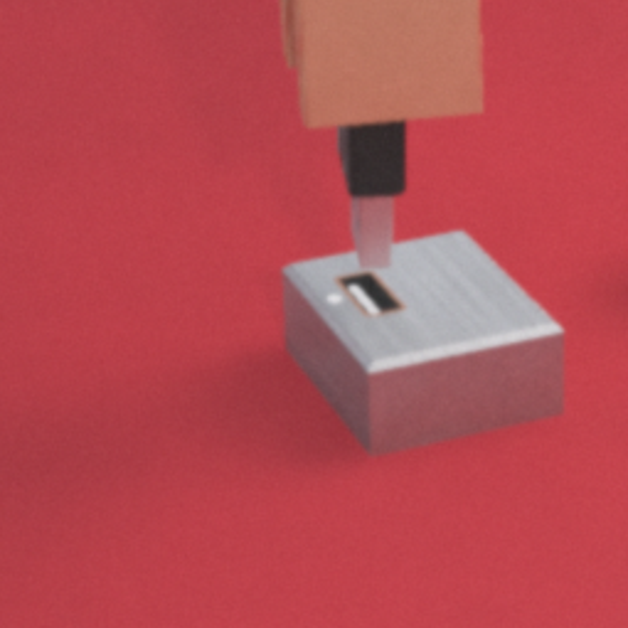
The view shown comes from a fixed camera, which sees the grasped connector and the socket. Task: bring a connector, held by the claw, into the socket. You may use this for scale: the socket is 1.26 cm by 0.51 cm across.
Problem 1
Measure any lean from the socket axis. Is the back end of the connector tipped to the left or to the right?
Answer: right
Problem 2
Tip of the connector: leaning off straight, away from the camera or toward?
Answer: Away
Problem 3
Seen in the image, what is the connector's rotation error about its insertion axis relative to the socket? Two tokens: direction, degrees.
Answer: clockwise 15
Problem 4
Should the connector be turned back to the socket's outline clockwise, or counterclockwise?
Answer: counterclockwise
